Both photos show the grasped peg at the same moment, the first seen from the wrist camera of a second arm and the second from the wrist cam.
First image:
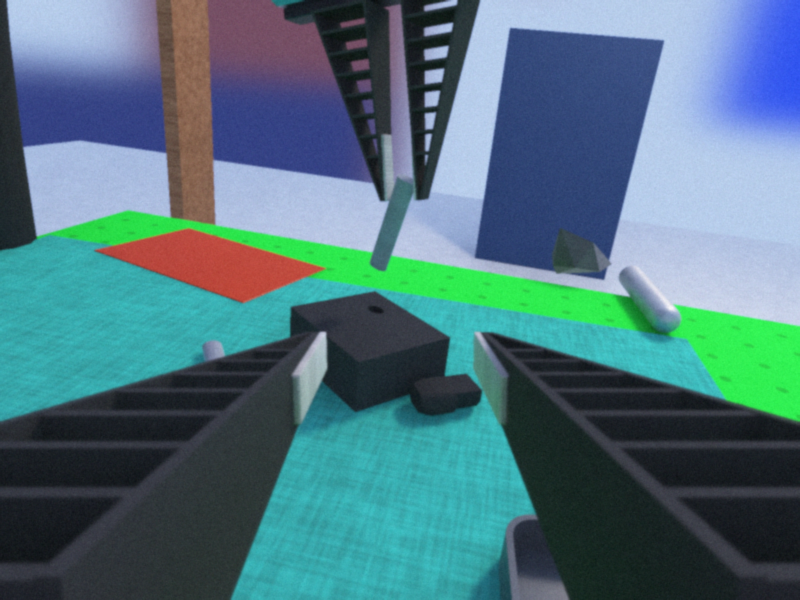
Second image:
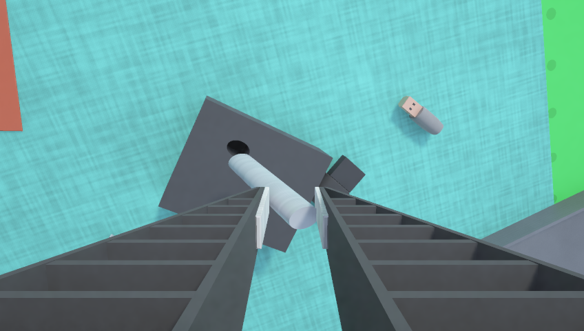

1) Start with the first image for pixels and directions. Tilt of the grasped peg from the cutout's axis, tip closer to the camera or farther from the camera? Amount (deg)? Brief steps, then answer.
If it were straight, the grasped peg would be seen about 71° from end-on
It's seen about 58° from end-on
Its tail end leans 71 - 58 = 13° closer to the camera, so its tip points farther from the camera
Final answer: 13 degrees farther

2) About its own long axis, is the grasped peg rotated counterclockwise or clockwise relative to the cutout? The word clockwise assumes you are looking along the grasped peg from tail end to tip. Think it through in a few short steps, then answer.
Across its tip, its midline runs from (370, 261) to (385, 270)
Matched to the cutout, that would run from (373, 260) to (382, 271)
So it's rolled about 26° counterclockwise
Final answer: counterclockwise

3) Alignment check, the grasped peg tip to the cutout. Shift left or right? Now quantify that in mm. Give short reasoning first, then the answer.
Tip at (377, 266), cutout at (375, 309)
Gap along the axis ≈ 28.5 mm
Pushed straight in, it lands at (374, 309)
Its miss has a component of 1.5 px left
Scale that way ≈ 1.62 px/mm
Offset = 1.5 / 1.62 = 0.9 mm
Final answer: 0.9 mm right
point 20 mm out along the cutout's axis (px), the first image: (378, 279)
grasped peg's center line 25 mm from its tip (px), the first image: (389, 231)
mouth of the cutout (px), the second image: (238, 149)
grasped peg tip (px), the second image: (240, 162)
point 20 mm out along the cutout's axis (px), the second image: (241, 157)
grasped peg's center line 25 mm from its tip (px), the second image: (262, 181)
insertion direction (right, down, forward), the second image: [-0.20, -0.23, 0.95]
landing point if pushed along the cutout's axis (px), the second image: (236, 149)
